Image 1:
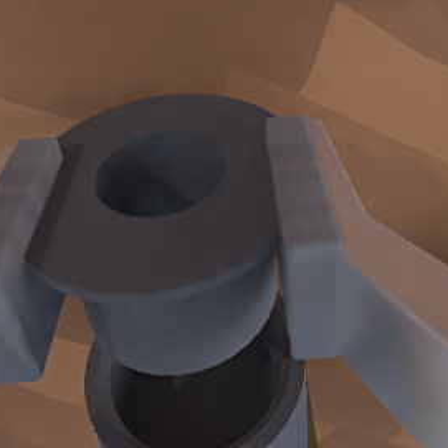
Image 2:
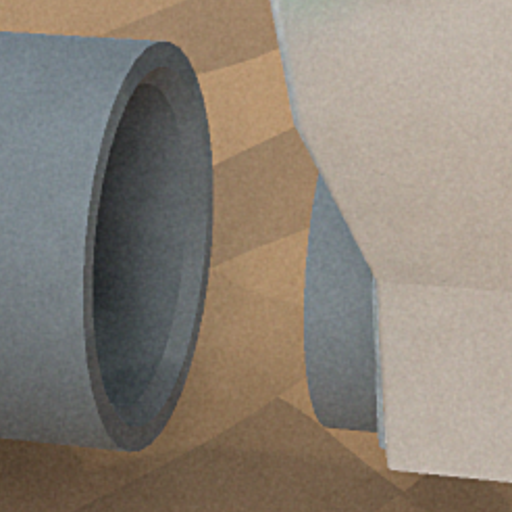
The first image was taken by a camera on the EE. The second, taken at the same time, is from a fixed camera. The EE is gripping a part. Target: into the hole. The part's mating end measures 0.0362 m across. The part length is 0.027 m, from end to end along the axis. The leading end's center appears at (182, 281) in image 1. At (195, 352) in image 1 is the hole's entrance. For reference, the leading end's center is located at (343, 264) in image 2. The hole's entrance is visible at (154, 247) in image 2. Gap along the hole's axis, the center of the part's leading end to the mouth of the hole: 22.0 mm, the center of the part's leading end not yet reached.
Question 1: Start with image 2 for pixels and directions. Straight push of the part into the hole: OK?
Yes. It's lined up and straight, so guide it straight in.
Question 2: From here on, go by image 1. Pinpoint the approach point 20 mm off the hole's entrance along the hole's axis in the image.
(183, 288)
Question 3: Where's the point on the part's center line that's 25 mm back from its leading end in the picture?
(163, 180)
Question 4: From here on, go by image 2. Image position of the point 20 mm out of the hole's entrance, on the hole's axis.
(325, 261)
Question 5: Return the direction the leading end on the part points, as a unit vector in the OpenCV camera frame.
[-0.97, -0.08, 0.22]
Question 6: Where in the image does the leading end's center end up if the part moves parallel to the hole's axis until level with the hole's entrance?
(153, 248)
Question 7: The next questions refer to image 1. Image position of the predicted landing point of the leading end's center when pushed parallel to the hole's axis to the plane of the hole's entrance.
(196, 352)
